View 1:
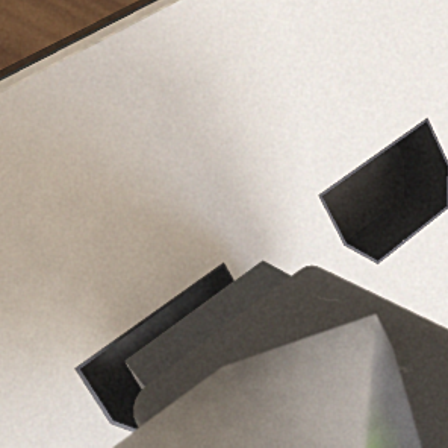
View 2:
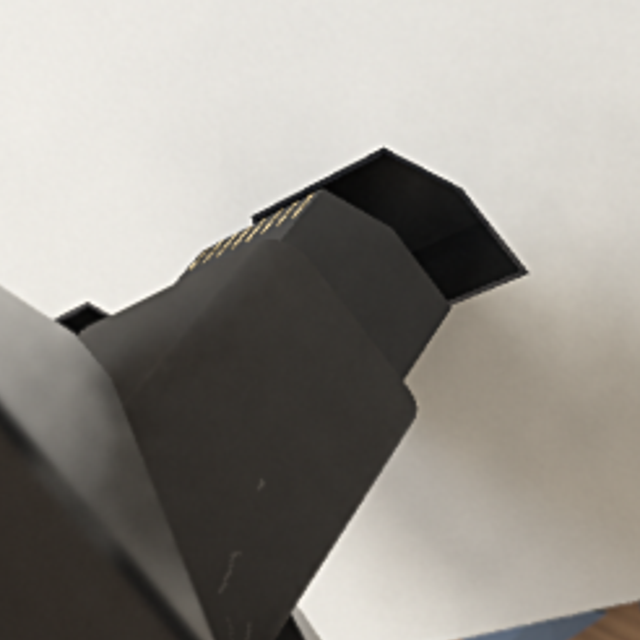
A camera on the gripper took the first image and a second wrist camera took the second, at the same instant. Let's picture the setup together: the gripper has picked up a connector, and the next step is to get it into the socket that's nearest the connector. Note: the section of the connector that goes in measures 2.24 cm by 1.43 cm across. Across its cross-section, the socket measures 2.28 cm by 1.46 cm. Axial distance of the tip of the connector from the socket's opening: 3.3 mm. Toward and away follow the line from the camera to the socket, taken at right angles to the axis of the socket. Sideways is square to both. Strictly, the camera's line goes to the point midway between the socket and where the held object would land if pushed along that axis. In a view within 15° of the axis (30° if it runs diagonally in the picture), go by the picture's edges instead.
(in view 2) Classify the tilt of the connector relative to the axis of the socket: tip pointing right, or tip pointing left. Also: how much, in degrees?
3° right

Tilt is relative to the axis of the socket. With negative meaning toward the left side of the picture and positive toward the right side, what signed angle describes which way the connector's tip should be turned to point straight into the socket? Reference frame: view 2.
-3°

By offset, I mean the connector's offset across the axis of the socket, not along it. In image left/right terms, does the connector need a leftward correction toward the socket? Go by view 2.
No

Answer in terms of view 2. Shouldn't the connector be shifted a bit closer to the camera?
Yes

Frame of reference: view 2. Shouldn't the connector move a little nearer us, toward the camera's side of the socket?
Yes
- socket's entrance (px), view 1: x=179, y=357
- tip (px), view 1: x=219, y=348
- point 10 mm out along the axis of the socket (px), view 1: x=203, y=380
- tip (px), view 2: x=310, y=282
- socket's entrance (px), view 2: x=370, y=250
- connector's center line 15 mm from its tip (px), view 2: x=230, y=386
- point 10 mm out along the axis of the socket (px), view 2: x=324, y=321
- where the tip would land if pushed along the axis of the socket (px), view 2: x=325, y=259
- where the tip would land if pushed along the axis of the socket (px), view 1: x=211, y=341
